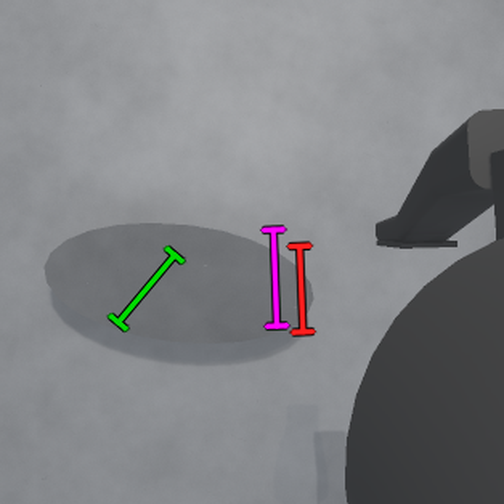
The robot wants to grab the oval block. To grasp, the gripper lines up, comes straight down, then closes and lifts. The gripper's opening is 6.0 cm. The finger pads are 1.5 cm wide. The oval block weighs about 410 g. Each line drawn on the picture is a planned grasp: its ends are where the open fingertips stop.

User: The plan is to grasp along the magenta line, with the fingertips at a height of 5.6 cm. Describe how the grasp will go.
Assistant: The fingers miss it, and close on air.
